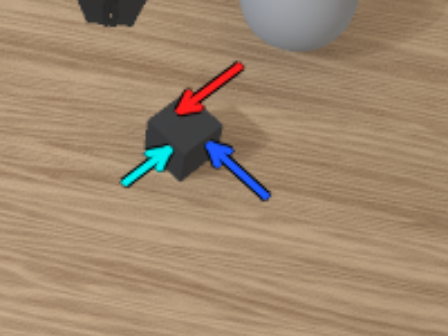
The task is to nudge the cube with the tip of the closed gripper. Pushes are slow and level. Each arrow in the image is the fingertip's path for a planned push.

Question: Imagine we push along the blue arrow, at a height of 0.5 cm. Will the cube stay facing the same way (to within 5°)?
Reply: No
